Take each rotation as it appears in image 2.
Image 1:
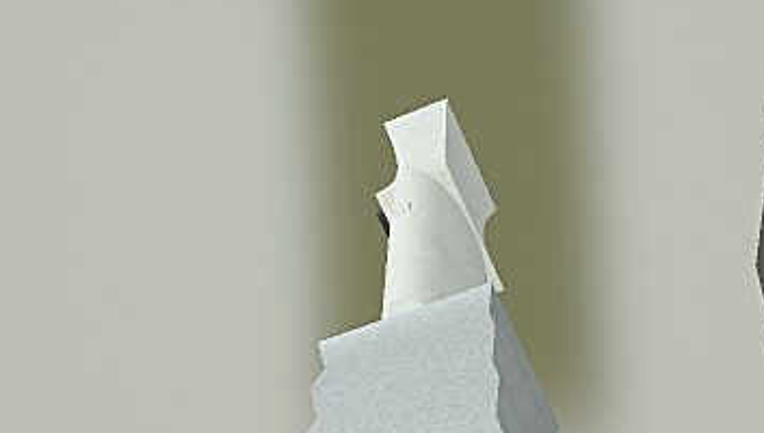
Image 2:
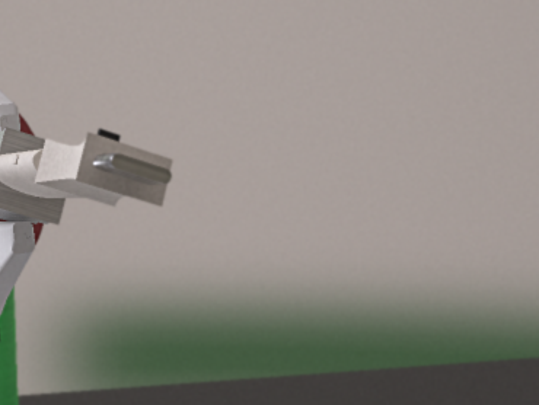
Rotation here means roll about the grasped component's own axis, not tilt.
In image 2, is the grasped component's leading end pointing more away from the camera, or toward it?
toward
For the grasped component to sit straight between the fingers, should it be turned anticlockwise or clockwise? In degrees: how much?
22.7° anticlockwise
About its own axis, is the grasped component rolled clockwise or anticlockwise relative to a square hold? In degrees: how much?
22.7° clockwise
